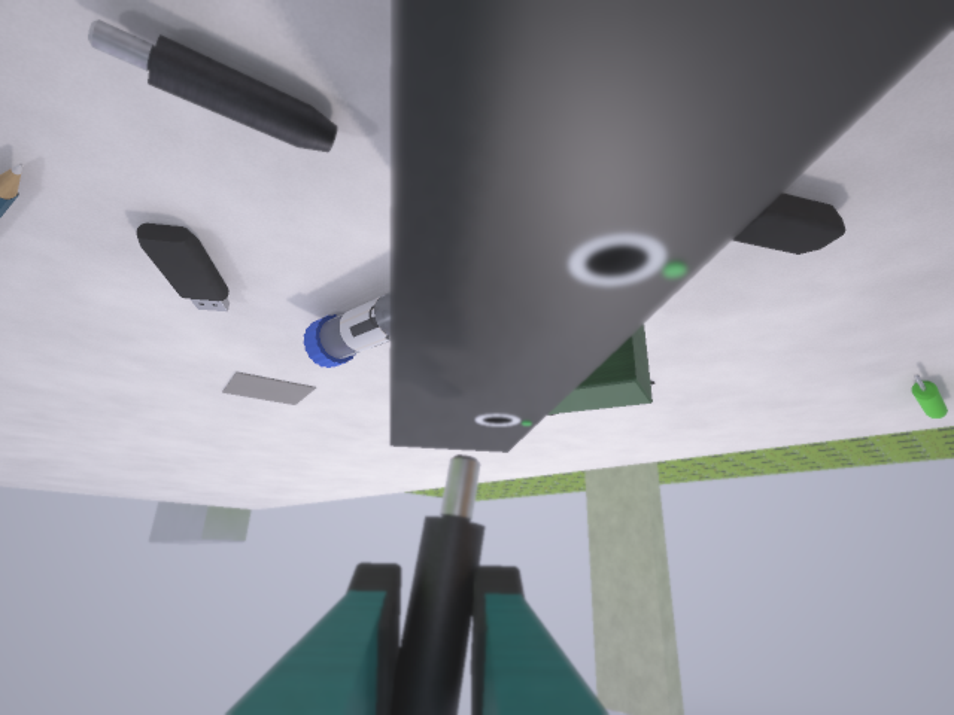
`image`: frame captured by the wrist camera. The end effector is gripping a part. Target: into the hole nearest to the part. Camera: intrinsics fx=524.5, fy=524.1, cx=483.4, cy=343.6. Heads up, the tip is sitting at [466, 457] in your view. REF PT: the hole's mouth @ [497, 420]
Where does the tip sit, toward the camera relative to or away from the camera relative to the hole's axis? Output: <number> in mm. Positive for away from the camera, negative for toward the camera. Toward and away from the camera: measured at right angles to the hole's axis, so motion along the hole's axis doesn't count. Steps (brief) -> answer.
Tip at [466, 457], hole at [497, 420]
Gap along the axis ≈ 8.8 mm
Pushed straight in, it lands at [467, 409]
Its miss has a component of 9.8 px toward the camera
Scale that way ≈ 1.41 px/mm
Offset = 9.8 / 1.41 = 7.0 mm
Answer: -7.0
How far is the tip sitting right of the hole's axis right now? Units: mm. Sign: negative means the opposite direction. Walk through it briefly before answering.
Tip at [466, 457], hole at [497, 420]
Gap along the axis ≈ 8.8 mm
Pushed straight in, it lands at [467, 409]
Its miss has a component of 30.3 px left
Scale that way ≈ 5.26 px/mm
Offset = 30.3 / 5.26 = 5.8 mm
Answer: -5.8
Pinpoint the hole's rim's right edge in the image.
[513, 420]
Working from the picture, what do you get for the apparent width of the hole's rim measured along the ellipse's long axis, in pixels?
31
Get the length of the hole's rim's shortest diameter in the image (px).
8
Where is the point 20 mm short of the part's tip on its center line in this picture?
[445, 579]
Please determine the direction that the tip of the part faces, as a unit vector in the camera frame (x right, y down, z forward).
[0.15, -0.90, 0.41]
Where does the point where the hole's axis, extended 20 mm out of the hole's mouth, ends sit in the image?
[496, 527]
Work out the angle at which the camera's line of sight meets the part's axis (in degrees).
78
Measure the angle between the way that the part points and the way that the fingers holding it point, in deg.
59
